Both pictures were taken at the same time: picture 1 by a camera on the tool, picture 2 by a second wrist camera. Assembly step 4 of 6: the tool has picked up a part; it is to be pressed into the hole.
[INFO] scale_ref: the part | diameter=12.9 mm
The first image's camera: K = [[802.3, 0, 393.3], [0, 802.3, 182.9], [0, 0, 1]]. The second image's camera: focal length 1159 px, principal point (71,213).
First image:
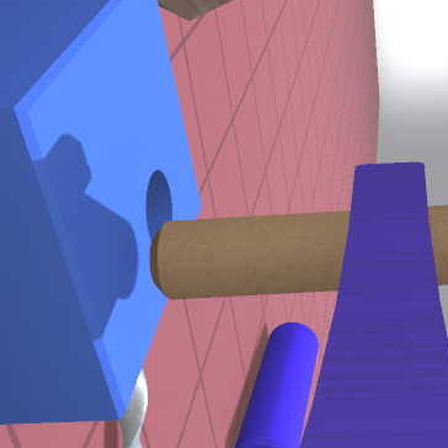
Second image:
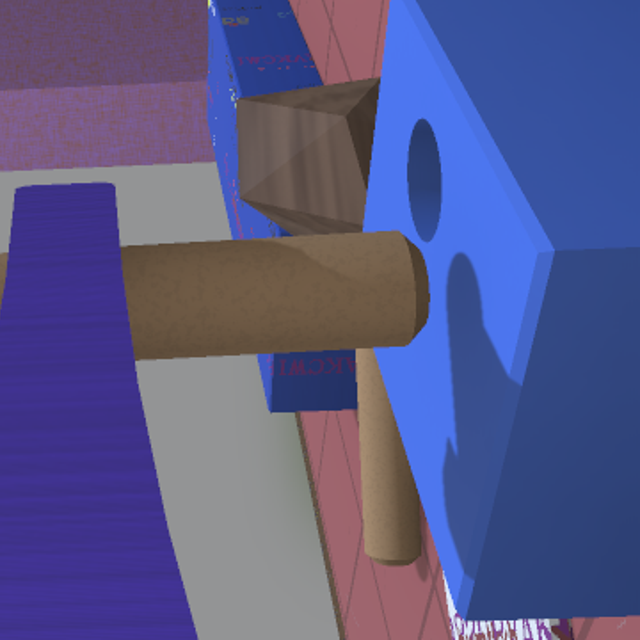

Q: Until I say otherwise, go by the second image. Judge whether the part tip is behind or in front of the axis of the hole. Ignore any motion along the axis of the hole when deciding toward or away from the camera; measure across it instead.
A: In front
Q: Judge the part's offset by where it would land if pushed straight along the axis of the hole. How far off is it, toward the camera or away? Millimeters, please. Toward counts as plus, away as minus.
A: +13 mm
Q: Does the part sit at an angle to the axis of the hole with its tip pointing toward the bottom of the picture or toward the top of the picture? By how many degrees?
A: 1 deg up
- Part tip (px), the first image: (158,260)
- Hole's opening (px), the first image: (159,210)
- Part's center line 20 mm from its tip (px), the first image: (279,254)
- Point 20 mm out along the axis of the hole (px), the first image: (267,206)
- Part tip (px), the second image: (418,287)
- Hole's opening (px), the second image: (423,180)
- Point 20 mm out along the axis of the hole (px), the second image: (259,187)
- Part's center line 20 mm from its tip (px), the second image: (238,297)
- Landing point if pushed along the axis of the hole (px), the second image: (461,285)
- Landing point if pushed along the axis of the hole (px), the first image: (130,261)
